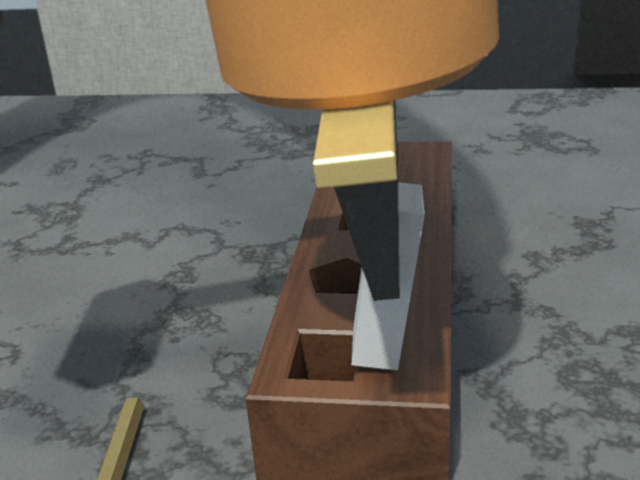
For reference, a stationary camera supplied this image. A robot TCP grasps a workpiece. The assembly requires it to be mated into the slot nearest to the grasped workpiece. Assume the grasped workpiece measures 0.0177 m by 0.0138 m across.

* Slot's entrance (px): [325, 354]
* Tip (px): [374, 350]
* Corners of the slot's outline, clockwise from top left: [299, 330], [361, 332], [353, 379], [286, 376]
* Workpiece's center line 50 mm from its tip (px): [396, 206]
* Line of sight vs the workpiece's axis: 53°
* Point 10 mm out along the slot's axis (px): [323, 327]
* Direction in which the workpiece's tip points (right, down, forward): [-0.09, 0.86, 0.50]
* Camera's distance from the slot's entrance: 26.2 cm
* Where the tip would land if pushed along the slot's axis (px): [374, 358]
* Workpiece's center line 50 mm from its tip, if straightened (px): [369, 204]
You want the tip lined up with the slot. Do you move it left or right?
Left
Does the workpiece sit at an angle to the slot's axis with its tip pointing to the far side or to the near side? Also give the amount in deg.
Far side, 1°
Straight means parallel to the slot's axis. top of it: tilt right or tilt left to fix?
left
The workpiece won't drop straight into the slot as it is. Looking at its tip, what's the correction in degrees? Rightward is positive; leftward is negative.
+9°
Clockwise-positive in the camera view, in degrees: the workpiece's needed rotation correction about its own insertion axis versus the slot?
5°
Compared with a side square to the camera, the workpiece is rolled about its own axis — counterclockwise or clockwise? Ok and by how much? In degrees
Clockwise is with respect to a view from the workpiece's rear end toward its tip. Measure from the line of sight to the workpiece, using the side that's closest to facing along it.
Counterclockwise, 5°
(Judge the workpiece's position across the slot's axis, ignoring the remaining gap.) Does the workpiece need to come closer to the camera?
No.
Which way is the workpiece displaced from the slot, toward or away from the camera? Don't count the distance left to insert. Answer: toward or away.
toward
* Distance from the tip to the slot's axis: 15.7 mm
